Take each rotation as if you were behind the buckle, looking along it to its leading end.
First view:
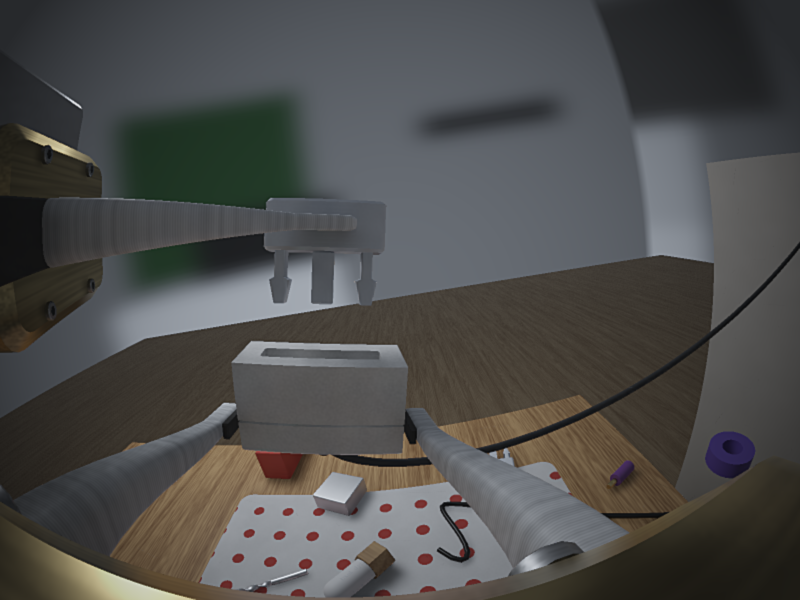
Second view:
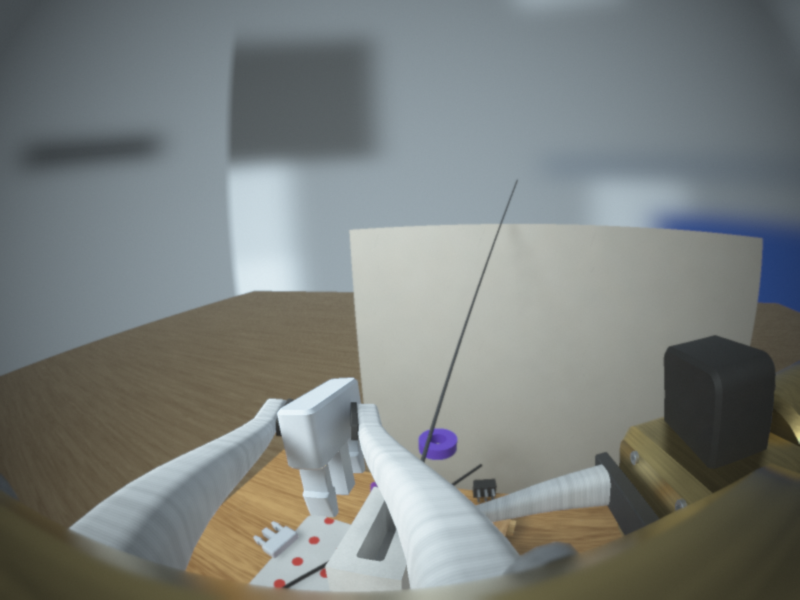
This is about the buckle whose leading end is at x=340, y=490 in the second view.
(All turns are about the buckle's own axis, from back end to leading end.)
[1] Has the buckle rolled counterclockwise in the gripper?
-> No
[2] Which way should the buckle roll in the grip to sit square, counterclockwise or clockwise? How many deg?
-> 19 degrees counterclockwise
